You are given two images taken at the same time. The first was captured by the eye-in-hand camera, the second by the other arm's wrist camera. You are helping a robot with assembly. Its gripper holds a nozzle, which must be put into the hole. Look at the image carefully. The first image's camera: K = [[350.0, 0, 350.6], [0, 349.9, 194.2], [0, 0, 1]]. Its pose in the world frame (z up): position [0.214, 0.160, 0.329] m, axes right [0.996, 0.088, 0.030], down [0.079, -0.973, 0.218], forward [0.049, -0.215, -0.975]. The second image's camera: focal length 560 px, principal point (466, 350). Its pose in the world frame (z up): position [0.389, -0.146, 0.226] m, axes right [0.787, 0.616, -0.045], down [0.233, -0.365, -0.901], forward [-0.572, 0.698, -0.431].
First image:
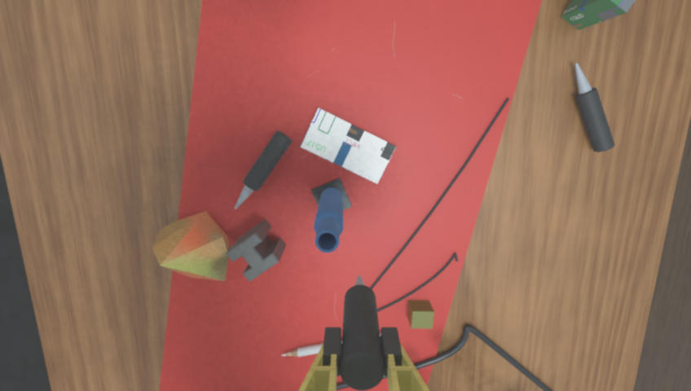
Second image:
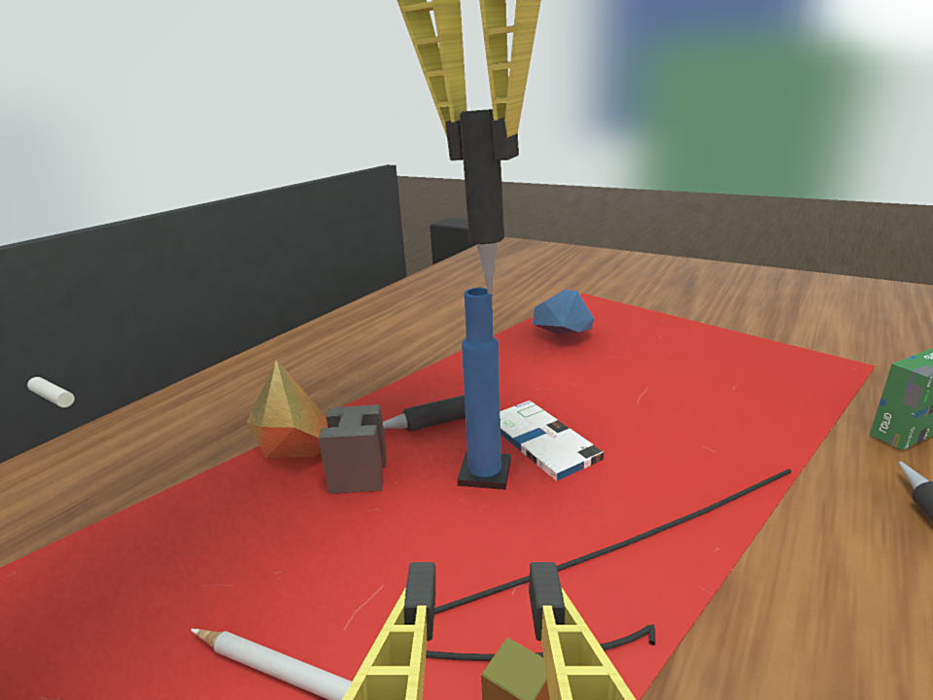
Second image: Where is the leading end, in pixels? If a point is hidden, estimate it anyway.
(490, 293)

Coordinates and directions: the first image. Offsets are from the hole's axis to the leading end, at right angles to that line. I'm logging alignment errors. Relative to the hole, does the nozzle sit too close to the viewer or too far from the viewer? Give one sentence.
It sits too far from the viewer.

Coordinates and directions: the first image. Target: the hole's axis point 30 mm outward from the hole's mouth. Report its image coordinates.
(325, 260)

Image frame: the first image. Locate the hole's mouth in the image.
(327, 241)

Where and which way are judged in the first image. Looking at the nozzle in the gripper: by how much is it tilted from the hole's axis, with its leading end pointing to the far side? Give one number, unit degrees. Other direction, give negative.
1

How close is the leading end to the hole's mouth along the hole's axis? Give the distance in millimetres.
8.7 mm

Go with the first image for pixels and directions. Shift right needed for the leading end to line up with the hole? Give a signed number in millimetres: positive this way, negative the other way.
-19.5

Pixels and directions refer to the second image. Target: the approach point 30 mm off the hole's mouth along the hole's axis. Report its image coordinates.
(475, 237)

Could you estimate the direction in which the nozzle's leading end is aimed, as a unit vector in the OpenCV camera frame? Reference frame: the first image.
[0.01, -0.21, 0.98]

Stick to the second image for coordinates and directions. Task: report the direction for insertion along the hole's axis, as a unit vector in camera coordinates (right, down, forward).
[0.05, 0.90, 0.43]

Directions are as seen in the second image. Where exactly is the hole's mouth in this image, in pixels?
(478, 291)

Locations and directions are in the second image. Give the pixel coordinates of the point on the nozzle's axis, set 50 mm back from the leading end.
(483, 189)

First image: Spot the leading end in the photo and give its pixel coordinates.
(359, 276)

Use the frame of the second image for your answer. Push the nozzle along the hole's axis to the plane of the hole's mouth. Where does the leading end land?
(490, 309)

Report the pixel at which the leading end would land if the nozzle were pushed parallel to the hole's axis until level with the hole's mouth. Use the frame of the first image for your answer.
(358, 270)

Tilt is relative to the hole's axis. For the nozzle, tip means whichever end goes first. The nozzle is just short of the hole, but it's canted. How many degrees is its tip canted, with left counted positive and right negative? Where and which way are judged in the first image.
-2°

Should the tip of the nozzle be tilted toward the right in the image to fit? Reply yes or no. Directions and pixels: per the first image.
no

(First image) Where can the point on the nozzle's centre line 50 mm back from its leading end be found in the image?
(360, 323)

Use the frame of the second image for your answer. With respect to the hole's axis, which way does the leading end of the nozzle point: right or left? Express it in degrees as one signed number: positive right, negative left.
2

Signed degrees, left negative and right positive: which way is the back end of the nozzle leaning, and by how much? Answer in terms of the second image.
-2°
